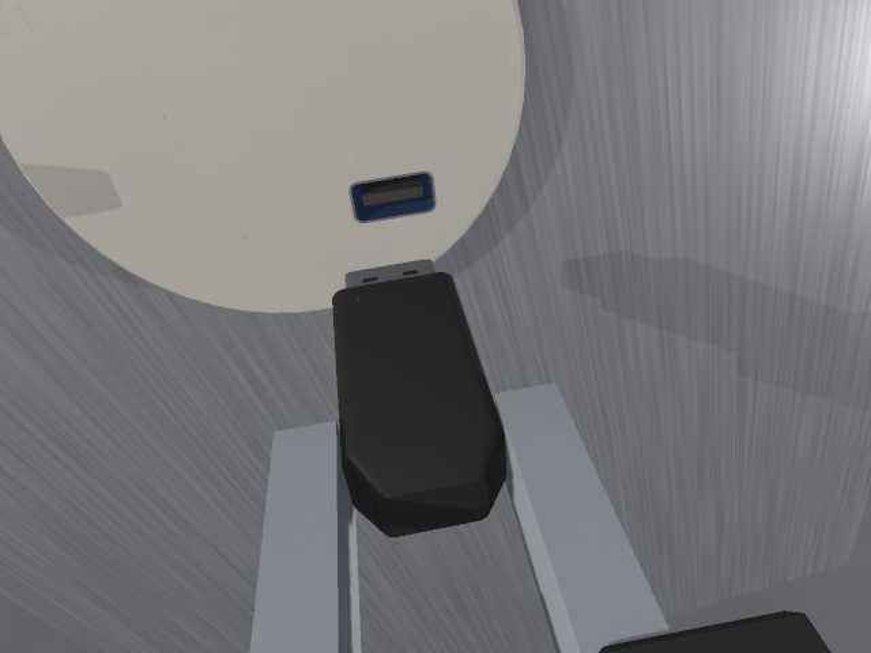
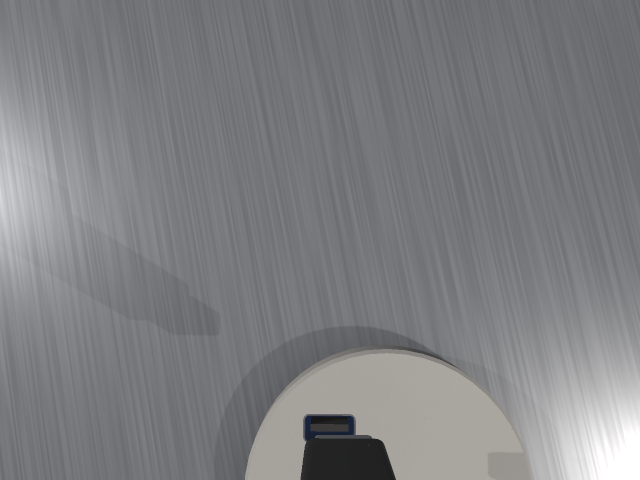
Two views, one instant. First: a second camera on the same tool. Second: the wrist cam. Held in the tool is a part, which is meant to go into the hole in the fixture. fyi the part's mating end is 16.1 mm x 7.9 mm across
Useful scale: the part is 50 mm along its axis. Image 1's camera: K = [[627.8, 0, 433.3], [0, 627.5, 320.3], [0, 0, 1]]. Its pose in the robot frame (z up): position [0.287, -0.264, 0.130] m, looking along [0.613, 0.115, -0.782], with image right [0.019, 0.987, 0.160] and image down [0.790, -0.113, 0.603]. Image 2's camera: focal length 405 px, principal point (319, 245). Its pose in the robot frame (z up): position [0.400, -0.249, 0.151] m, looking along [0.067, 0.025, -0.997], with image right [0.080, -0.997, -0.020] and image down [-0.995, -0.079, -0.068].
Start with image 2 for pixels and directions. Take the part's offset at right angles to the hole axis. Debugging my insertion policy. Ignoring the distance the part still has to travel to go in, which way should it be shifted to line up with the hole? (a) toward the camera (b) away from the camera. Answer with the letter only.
b
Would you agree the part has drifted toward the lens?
Yes
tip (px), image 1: (391, 282)
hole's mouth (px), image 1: (393, 197)
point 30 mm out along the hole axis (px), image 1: (412, 275)
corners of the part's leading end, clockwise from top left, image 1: (343, 272), (432, 257), (436, 292), (351, 307)
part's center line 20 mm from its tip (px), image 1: (404, 352)
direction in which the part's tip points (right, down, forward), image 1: [-0.16, -0.60, 0.78]
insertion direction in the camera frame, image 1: [-0.16, -0.60, 0.78]
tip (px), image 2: (343, 449)
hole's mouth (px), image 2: (329, 428)
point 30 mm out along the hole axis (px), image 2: (330, 471)
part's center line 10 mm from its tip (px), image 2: (345, 466)
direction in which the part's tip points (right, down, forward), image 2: [0.02, 0.07, 1.00]
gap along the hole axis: 25.4 mm
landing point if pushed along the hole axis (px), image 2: (340, 416)
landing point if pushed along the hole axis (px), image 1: (378, 216)
